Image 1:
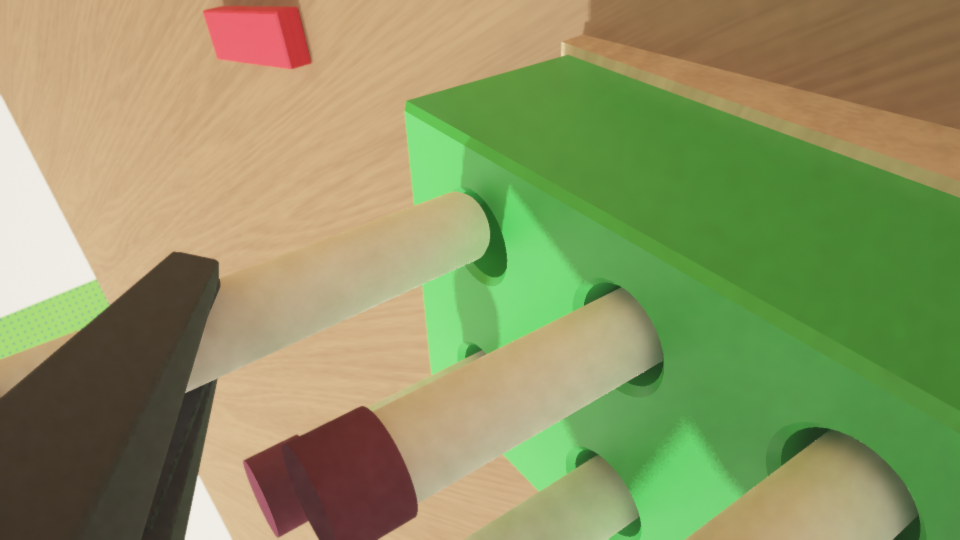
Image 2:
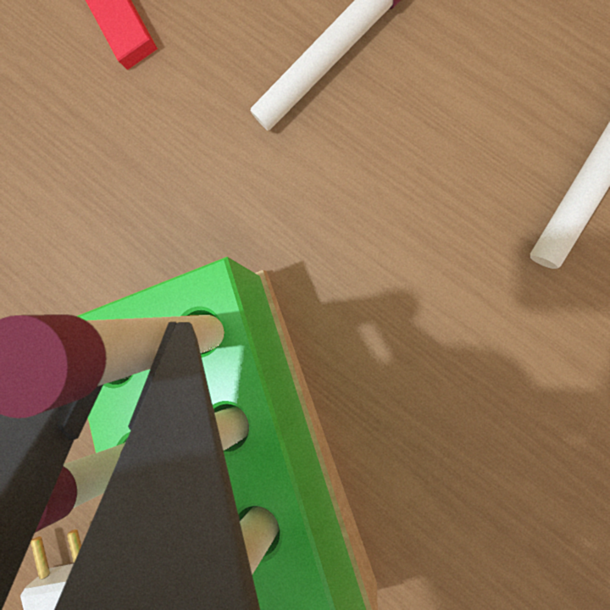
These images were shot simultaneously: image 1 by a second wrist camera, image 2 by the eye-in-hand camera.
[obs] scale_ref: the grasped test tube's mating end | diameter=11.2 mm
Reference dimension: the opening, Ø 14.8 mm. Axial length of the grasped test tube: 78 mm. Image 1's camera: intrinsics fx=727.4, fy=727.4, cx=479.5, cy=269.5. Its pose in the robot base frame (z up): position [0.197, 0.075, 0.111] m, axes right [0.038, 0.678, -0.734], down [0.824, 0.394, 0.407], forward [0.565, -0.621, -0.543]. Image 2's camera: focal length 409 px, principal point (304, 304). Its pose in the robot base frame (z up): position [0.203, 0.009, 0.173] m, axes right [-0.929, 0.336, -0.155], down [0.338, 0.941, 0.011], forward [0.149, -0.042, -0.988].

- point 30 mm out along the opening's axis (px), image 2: (145, 326)
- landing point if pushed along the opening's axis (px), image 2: (210, 332)
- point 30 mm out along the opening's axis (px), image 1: (303, 306)
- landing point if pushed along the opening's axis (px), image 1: (480, 219)
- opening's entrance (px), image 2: (198, 332)
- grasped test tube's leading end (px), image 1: (467, 224)
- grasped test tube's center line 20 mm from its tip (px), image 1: (360, 268)

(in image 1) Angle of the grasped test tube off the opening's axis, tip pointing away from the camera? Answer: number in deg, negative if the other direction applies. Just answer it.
+9.0

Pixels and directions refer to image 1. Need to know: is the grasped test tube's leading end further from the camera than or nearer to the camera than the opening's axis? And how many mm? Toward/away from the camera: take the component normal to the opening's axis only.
3.8 mm nearer

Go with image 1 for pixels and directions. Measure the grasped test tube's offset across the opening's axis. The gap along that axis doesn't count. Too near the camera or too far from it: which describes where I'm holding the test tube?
Too near the camera.
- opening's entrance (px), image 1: (475, 237)
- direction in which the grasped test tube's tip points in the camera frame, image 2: [0.08, 0.01, 1.00]

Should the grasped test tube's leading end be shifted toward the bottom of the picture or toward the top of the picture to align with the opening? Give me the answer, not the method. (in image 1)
down

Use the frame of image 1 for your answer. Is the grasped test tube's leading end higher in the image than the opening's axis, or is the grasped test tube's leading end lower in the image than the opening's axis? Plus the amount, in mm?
2.3 mm higher
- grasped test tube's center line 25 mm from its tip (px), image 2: (177, 337)
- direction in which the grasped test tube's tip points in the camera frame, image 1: [0.73, -0.34, 0.59]
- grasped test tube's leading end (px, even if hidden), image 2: (207, 332)

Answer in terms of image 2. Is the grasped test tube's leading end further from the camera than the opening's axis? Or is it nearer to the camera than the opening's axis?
nearer
